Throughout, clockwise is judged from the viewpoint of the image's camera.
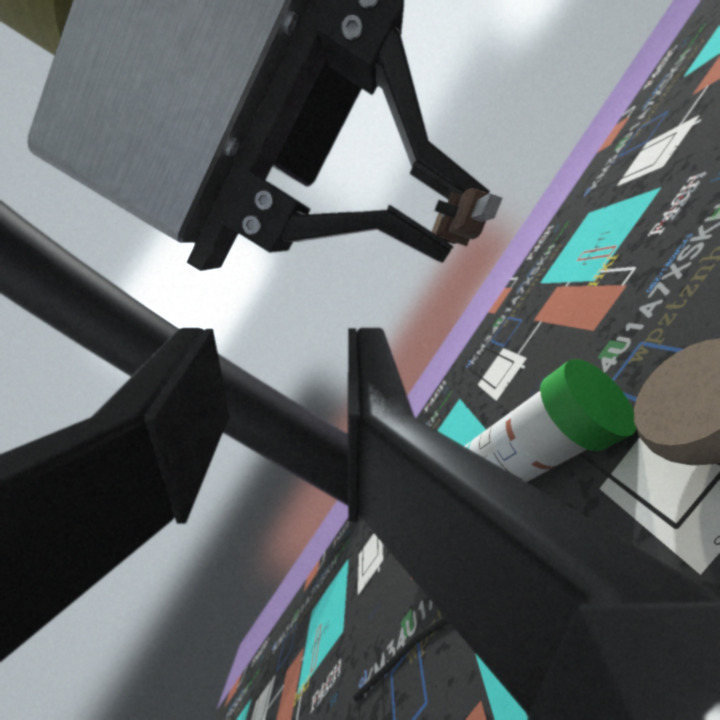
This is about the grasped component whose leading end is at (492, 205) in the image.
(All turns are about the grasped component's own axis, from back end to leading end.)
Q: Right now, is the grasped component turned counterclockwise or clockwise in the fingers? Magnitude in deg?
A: Counterclockwise, 12.6 deg

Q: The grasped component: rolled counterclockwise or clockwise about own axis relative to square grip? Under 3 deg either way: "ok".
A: Counterclockwise
